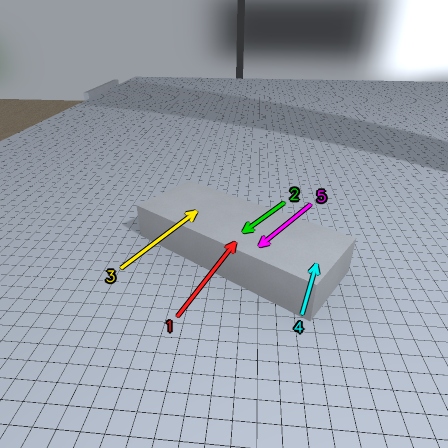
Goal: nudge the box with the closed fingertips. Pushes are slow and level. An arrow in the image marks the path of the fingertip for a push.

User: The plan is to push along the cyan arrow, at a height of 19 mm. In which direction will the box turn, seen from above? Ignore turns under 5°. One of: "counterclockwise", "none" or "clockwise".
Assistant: counterclockwise
